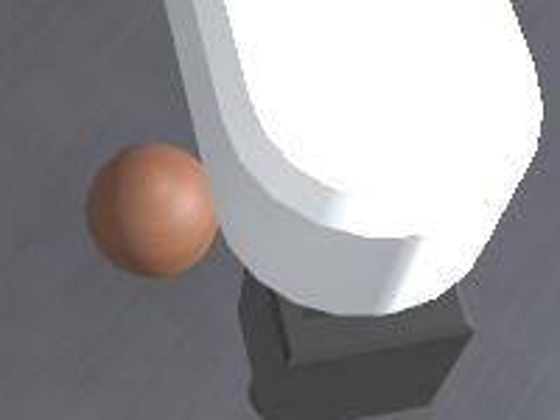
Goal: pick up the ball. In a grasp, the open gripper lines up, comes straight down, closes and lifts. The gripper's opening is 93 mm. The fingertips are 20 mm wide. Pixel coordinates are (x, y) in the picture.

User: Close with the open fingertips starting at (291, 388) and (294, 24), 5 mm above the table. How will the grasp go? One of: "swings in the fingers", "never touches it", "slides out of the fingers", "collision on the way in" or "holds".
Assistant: never touches it
